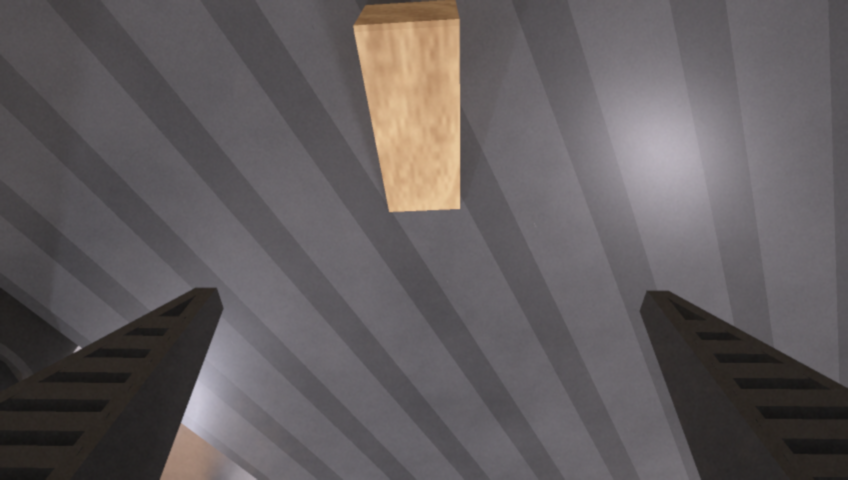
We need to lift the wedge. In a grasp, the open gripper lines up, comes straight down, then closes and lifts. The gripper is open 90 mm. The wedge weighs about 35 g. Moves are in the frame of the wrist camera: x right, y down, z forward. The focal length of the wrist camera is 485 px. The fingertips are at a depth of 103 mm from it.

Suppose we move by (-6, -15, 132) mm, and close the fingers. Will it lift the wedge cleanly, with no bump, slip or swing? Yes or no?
No

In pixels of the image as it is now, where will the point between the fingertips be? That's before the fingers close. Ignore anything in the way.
(414, 236)

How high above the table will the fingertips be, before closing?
8 mm
